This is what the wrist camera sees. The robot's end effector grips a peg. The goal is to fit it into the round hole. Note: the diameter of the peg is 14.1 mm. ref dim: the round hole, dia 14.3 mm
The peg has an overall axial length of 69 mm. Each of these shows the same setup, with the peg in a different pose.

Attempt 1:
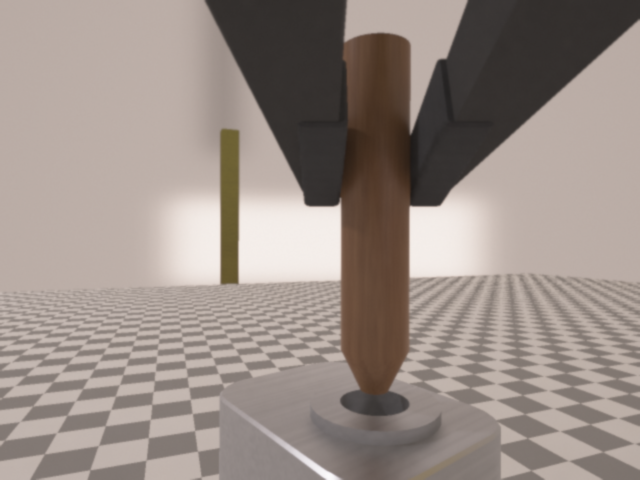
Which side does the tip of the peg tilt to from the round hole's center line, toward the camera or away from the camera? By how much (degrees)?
Away, 2°
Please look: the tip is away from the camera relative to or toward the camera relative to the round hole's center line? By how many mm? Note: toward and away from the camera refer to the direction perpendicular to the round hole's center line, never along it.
Away, 0.1 mm
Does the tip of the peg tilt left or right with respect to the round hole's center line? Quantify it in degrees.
0°
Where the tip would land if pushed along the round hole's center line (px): [374, 401]

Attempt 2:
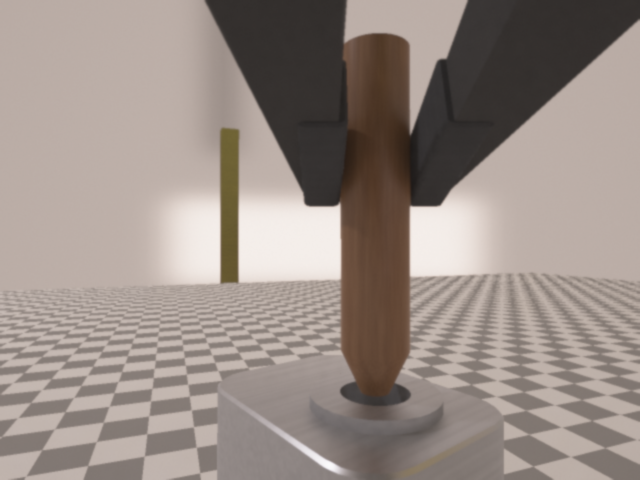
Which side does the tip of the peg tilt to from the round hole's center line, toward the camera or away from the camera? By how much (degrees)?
0°
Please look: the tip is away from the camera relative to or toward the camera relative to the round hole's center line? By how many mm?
0.0 mm
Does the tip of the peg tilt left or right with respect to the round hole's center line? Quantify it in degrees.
0°
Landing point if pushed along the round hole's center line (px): [375, 391]

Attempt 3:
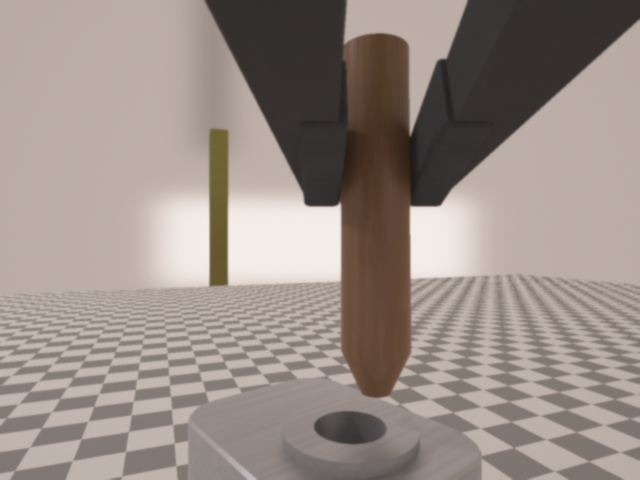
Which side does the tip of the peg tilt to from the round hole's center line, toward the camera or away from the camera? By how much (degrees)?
Toward, 2°
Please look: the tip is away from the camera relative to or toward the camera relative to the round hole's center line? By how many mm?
Away, 2.0 mm
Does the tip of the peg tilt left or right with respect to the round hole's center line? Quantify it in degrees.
0°
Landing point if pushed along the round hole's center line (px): [375, 422]

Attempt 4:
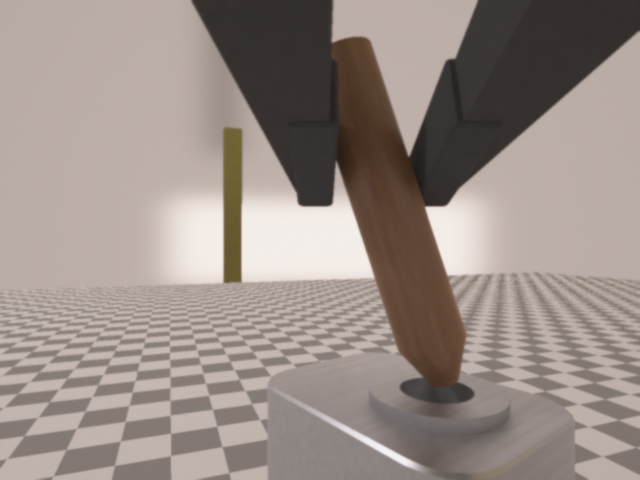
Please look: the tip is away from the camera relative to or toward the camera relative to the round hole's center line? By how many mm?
Away, 2.4 mm
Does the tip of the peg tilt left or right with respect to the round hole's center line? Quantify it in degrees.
Right, 17°
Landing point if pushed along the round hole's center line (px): [444, 386]
